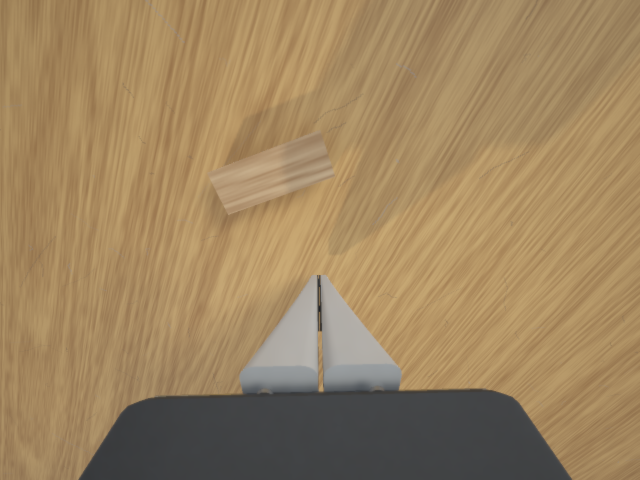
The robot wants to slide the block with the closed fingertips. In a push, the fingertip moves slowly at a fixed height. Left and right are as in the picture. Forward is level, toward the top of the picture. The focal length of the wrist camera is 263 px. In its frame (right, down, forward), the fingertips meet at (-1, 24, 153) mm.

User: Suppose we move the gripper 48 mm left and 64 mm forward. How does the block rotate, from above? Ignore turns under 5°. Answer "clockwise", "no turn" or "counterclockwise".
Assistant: clockwise

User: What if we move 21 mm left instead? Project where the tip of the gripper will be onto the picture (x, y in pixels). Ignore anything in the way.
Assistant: (283, 281)
